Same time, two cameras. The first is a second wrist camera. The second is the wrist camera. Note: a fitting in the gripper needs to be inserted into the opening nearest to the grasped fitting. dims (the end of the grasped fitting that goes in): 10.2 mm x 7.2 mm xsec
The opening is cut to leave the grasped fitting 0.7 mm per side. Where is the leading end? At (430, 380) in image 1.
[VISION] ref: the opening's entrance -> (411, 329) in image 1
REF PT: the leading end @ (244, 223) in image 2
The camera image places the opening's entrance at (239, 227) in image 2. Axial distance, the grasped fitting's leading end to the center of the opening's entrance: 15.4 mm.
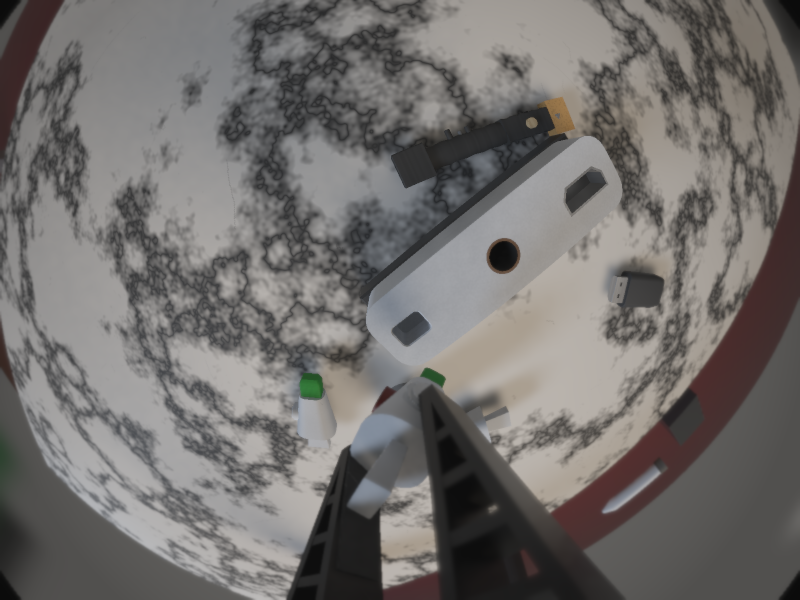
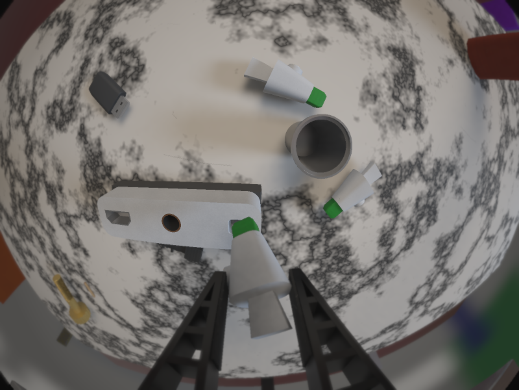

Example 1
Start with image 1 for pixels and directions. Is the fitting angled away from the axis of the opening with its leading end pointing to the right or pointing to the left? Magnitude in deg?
19 degrees right
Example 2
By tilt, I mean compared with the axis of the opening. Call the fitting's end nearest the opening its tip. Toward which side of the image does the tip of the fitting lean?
Right
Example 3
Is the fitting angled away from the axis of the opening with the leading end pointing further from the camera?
Yes
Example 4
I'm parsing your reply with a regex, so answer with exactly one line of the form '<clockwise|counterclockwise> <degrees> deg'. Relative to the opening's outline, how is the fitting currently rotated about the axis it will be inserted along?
counterclockwise 27 deg
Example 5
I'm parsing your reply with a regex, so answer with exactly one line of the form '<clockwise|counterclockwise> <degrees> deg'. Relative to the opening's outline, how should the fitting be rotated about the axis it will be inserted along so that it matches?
clockwise 27 deg
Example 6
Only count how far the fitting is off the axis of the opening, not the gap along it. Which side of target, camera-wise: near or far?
Far.
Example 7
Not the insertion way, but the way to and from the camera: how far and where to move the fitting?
11 mm closer to the camera
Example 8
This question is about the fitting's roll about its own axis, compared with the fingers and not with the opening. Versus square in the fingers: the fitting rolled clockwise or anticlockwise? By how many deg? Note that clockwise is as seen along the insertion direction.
21 degrees anticlockwise
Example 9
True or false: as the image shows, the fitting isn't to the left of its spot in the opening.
True
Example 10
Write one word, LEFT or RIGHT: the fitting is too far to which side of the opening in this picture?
RIGHT
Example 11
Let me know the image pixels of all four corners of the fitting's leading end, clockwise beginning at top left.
(428, 367), (444, 375), (433, 393), (418, 385)
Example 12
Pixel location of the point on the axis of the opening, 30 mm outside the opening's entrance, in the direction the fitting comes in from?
(419, 382)
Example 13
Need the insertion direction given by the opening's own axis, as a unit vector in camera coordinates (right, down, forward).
[-0.03, -0.36, 0.93]
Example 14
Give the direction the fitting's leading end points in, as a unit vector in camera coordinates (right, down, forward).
[0.32, -0.24, 0.91]
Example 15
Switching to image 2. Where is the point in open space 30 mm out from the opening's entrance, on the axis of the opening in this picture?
(235, 264)
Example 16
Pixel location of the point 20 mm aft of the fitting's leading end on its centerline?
(253, 262)
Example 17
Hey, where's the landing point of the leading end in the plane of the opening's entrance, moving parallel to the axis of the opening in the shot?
(245, 208)
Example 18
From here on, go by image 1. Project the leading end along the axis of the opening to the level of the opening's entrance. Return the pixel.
(425, 355)
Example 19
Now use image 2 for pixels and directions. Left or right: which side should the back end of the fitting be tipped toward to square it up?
Left
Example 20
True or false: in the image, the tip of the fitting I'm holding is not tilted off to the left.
False
